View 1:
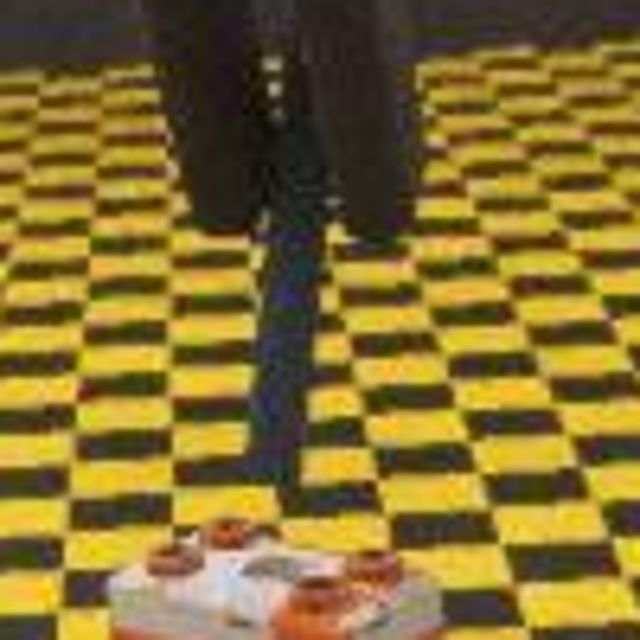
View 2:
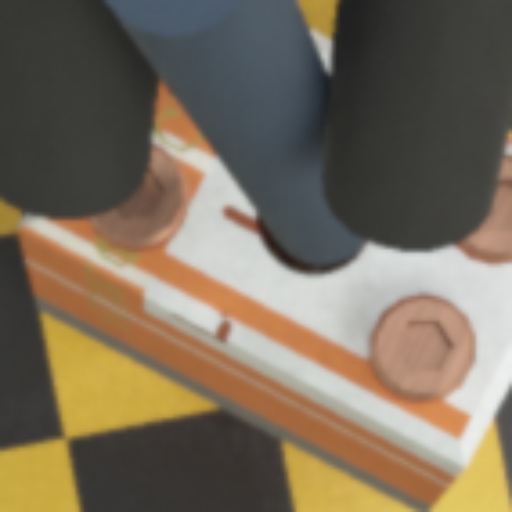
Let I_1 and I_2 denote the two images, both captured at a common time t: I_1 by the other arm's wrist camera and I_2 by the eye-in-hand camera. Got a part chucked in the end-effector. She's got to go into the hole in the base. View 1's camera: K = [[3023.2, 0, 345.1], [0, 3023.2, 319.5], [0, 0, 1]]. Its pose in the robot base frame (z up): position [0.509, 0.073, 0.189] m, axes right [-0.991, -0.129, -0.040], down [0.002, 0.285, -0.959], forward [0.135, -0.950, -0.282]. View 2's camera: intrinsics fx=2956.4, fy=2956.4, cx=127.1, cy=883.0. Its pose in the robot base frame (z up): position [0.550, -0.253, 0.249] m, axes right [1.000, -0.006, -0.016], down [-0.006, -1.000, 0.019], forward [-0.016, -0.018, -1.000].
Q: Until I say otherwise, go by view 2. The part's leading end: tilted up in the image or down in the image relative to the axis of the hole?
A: Up
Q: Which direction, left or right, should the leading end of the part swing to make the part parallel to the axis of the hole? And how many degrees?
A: 8° left
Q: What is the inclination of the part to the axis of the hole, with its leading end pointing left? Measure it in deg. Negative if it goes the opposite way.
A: -8
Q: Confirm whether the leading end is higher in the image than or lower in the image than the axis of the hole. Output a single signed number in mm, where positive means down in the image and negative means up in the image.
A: +1.4
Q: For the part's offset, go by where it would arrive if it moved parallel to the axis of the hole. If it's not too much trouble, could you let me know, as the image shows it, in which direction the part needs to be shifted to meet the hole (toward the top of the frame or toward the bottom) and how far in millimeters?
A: Toward the top of the frame, 1.4 mm
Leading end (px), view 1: [272, 477]
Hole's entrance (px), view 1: [274, 568]
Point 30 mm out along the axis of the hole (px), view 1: [260, 290]
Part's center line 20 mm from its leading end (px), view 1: [291, 290]
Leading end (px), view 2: [323, 207]
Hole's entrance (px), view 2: [315, 216]
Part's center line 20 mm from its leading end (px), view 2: [287, 143]
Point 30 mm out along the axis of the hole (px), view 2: [344, 87]
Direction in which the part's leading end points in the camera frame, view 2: [0.15, -0.07, 0.99]
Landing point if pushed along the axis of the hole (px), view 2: [315, 241]
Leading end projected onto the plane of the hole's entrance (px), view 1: [276, 563]
